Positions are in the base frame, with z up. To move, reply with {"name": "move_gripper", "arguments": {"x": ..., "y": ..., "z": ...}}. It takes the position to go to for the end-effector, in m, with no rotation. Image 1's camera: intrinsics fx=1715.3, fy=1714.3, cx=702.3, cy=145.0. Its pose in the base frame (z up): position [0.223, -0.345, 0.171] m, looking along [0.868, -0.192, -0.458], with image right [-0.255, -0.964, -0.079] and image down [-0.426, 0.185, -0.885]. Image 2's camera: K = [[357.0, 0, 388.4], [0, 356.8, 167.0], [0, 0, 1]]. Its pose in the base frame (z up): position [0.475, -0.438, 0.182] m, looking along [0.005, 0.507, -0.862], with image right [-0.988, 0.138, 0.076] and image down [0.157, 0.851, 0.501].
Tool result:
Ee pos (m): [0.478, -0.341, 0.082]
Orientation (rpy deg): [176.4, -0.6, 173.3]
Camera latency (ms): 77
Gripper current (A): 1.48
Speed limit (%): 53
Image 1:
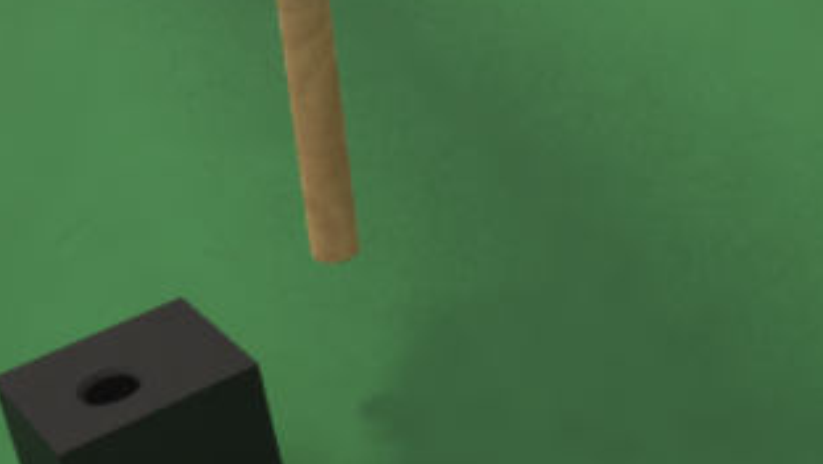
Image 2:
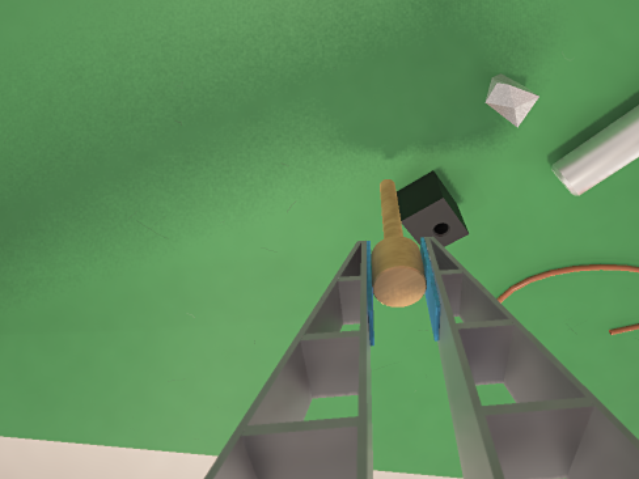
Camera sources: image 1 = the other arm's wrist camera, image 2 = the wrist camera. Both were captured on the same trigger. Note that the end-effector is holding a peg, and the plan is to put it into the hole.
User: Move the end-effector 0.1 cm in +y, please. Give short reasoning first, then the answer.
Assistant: Now at [0.478, -0.341, 0.082]
Move by [0.000, 0.001, 0.000]
x: 0.478 + 0.000 = 0.478
y: -0.341 + 0.001 = -0.340
z: 0.082 + 0.000 = 0.082
So: {"name": "move_gripper", "arguments": {"x": 0.478, "y": -0.340, "z": 0.082}}
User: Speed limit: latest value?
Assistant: 53%
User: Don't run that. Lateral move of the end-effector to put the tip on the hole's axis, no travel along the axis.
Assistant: {"name": "move_gripper", "arguments": {"x": 0.452, "y": -0.306, "z": 0.082}}
